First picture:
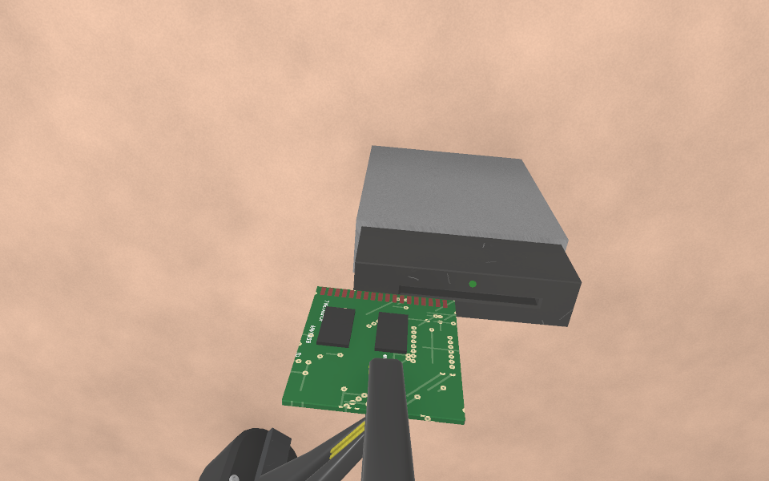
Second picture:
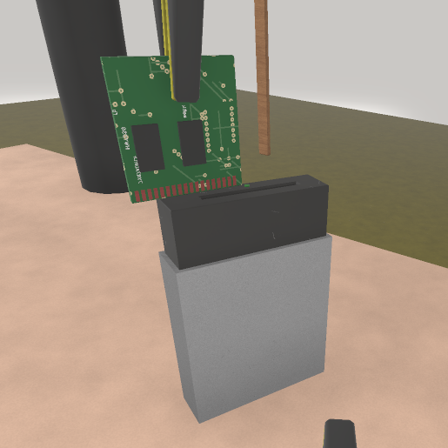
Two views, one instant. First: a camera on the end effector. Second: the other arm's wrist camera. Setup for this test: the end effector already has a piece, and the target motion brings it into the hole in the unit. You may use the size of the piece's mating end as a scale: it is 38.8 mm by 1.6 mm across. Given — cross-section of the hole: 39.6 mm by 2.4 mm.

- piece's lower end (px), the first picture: x=385, y=295
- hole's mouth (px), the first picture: x=470, y=297
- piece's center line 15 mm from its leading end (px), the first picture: x=381, y=329
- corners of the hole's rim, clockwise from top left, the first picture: x=401, y=287, x=539, y=300, x=538, y=306, x=400, y=294
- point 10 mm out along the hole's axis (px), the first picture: x=473, y=318
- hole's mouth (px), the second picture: x=252, y=189
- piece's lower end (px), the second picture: x=189, y=193
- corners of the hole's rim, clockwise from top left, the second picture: x=200, y=196, x=295, y=182, x=298, y=183, x=203, y=198
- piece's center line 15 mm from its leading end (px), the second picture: x=183, y=149
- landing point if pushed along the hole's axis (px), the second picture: x=190, y=199
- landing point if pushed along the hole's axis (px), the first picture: x=386, y=290
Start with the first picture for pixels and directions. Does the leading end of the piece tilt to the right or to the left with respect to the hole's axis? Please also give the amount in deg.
right, 1°
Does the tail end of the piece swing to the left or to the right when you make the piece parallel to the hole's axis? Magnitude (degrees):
right, 1°
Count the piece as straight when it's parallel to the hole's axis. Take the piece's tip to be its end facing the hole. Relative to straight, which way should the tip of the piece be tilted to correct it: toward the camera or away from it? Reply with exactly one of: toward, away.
away
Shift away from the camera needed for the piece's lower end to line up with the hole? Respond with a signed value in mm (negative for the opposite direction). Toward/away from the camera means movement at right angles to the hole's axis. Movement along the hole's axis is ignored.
4
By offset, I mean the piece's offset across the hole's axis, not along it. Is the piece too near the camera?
Yes
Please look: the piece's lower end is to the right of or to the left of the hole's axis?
left
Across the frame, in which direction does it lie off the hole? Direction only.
left
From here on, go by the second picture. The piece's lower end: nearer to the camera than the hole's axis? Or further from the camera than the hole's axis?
nearer
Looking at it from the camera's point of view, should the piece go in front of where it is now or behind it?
behind
